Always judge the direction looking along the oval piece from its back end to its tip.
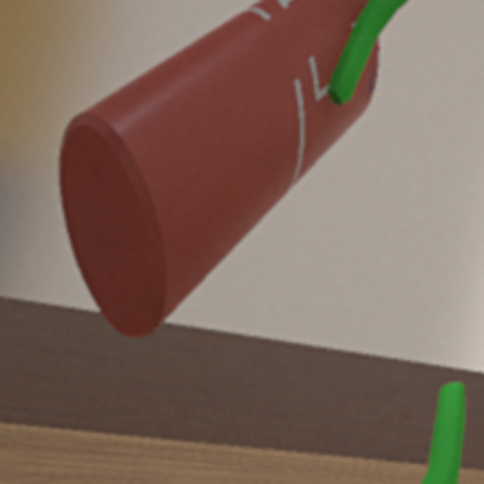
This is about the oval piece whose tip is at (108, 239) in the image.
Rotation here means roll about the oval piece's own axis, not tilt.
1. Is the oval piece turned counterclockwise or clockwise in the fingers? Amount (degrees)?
4° counterclockwise
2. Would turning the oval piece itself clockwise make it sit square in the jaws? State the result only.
yes
